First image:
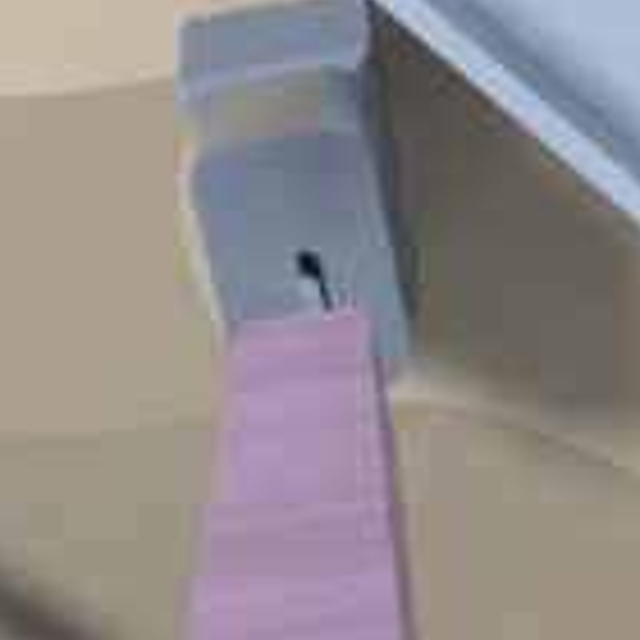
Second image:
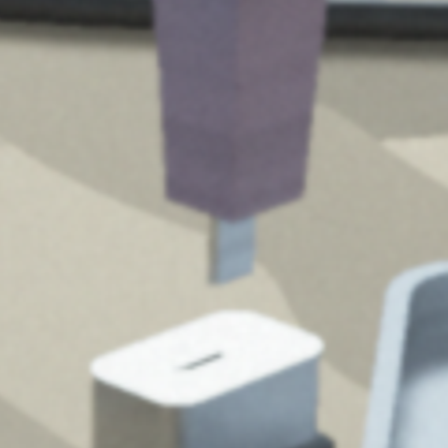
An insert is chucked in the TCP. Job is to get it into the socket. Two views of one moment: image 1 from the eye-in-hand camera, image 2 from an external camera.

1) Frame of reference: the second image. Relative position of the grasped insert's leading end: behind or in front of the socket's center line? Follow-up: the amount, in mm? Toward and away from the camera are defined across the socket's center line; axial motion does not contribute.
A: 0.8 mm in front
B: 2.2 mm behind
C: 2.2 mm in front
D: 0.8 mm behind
B

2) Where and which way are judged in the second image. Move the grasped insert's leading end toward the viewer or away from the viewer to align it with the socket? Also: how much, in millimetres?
2.2 mm toward

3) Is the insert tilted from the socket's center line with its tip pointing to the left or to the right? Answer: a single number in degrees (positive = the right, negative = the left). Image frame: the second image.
0

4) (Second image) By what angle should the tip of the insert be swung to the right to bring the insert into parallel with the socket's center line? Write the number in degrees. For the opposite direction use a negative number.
0

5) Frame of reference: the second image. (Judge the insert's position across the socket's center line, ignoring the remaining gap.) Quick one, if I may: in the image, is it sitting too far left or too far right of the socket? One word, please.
right

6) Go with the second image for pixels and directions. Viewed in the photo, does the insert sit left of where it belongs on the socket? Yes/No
No
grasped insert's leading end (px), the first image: (317, 310)
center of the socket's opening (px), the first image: (315, 290)
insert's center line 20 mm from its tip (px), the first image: (316, 465)
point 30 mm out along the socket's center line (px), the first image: (317, 517)
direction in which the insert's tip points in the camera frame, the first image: [0.00, -0.67, 0.74]
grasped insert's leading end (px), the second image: (232, 278)
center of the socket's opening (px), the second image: (201, 362)
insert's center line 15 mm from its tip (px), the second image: (236, 145)
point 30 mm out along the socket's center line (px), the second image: (209, 95)
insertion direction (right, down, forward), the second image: [-0.01, 0.94, 0.35]
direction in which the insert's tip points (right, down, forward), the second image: [-0.01, 0.94, 0.34]
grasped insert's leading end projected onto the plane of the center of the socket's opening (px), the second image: (230, 355)
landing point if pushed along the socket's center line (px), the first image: (316, 249)

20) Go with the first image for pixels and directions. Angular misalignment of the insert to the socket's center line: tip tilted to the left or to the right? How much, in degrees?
0 degrees
